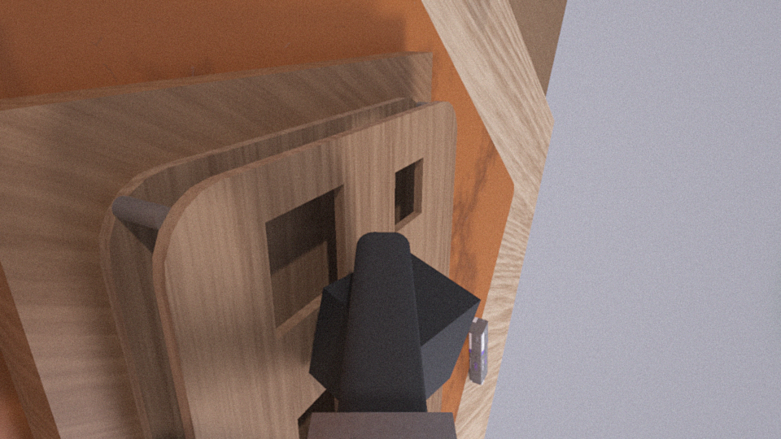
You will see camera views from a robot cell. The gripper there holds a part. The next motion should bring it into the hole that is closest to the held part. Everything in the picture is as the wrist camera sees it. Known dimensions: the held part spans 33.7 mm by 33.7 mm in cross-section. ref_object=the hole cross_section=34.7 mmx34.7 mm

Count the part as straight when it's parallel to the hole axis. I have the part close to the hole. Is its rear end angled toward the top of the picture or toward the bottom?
Bottom
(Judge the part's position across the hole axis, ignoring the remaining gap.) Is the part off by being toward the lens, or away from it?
Away from the lens, 18.2 mm.
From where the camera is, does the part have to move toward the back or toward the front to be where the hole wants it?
front
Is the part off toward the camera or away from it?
away
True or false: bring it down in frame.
False
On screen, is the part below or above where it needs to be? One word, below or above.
below
